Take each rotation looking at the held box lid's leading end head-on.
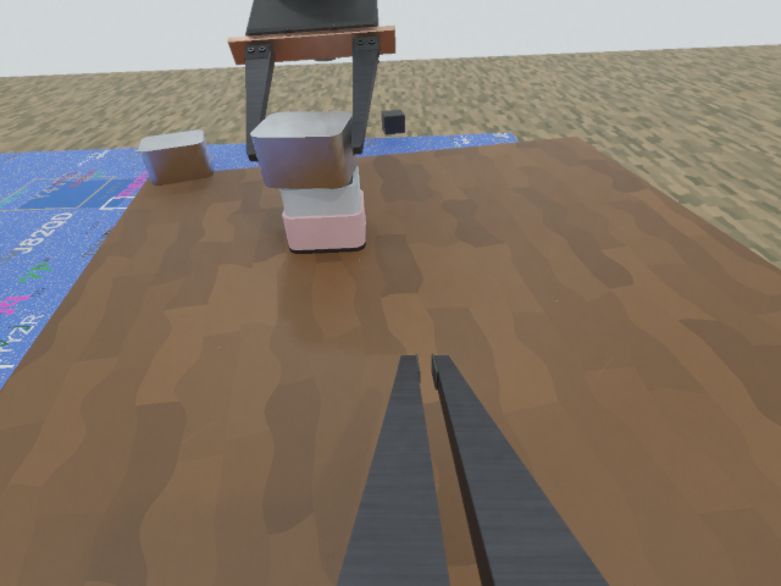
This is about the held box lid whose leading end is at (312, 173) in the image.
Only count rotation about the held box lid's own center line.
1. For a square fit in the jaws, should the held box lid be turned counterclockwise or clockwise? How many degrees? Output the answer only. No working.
10° clockwise
